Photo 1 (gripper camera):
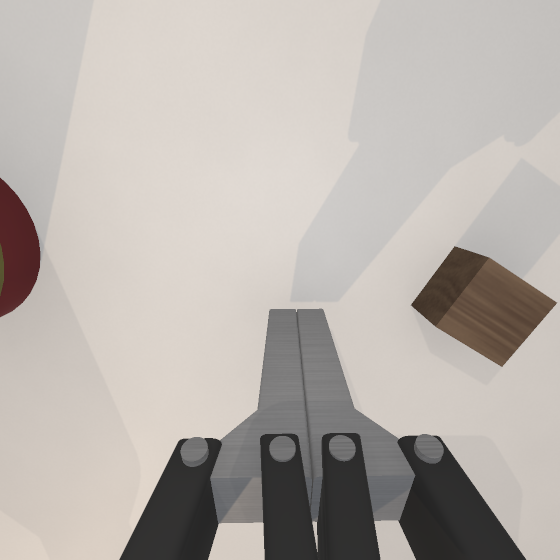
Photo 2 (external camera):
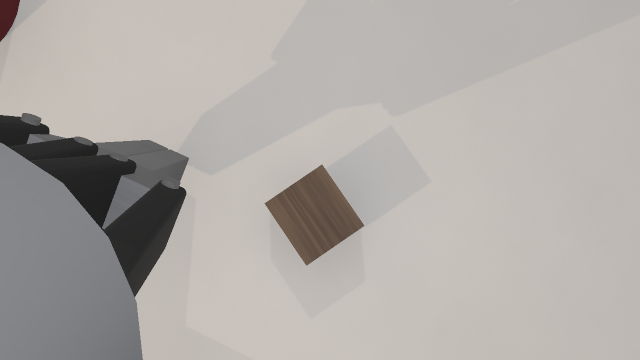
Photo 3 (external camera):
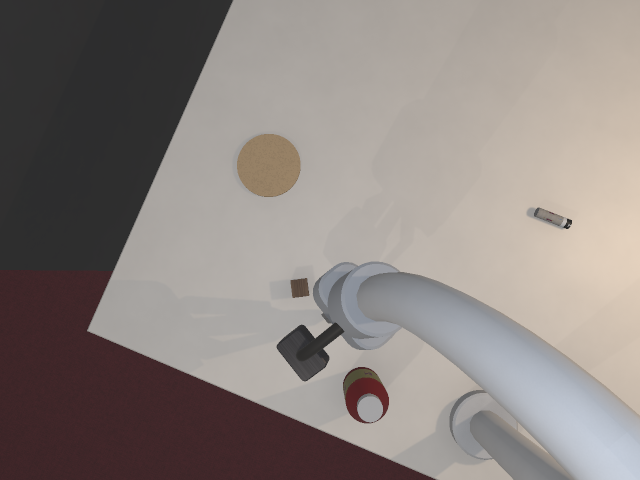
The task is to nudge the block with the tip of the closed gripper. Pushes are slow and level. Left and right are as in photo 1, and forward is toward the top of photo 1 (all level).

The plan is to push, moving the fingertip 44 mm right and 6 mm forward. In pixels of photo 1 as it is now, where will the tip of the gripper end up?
(440, 310)

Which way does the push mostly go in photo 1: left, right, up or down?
right

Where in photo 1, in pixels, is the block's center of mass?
(477, 304)

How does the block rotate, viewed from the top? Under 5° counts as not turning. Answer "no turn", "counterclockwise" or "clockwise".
no turn
